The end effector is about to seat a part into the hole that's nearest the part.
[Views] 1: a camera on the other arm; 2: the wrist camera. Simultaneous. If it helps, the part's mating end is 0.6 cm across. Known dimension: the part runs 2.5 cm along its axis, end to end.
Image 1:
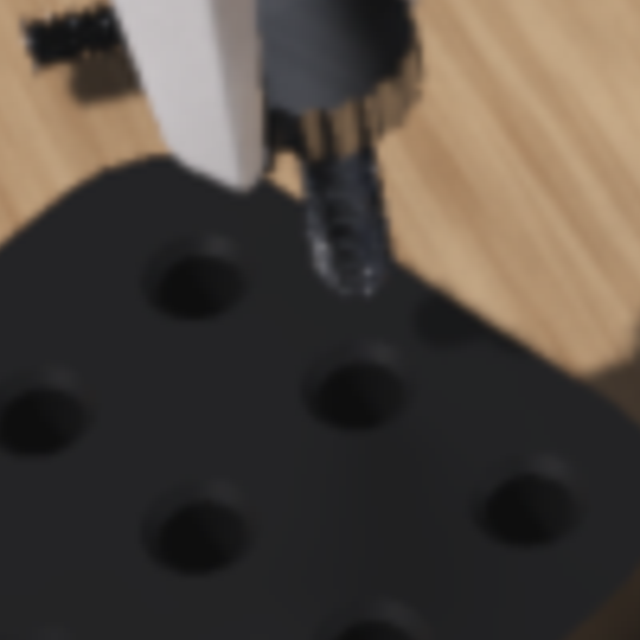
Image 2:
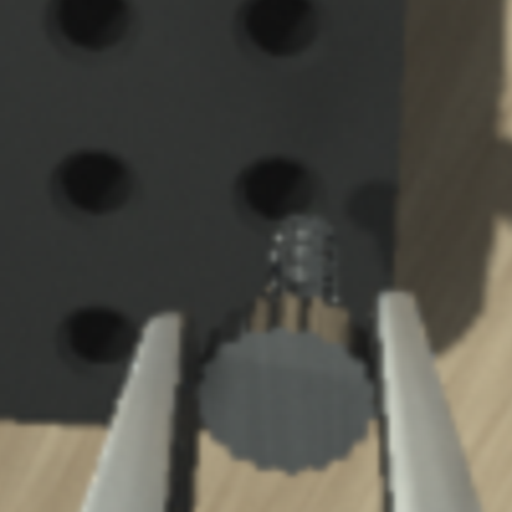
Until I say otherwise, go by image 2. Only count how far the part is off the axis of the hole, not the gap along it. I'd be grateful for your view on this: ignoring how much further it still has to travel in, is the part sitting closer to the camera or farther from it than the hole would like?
closer
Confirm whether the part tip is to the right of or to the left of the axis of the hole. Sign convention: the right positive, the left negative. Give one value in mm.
+3
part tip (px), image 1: (357,264)
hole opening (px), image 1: (359,385)
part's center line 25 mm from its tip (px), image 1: (314,36)
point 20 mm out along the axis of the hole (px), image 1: (332,212)
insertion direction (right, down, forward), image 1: [0.03, 0.58, 0.81]
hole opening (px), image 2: (279,196)
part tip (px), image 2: (306,241)
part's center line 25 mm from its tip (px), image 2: (286,401)
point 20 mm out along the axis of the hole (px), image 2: (271,308)
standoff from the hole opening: 11 mm
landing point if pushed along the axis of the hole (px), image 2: (308,184)
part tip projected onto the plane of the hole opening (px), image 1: (370,355)
